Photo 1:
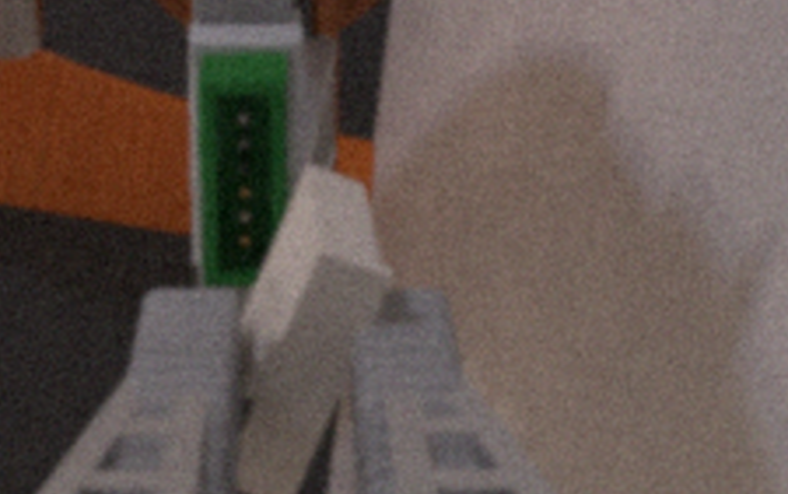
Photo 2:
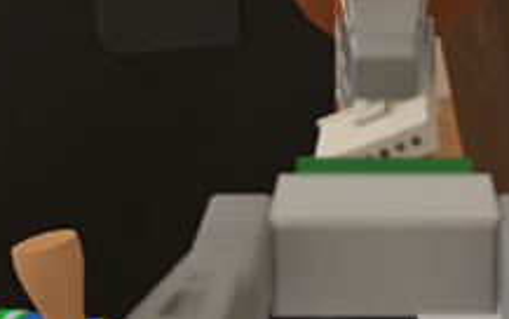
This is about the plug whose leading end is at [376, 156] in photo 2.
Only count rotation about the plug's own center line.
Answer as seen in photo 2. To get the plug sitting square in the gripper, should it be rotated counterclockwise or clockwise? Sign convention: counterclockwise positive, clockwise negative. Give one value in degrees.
-22
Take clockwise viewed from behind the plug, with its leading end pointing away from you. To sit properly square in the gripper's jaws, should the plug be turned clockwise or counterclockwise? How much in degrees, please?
counterclockwise, 22°
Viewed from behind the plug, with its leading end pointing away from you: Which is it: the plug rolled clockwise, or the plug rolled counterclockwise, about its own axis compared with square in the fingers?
clockwise
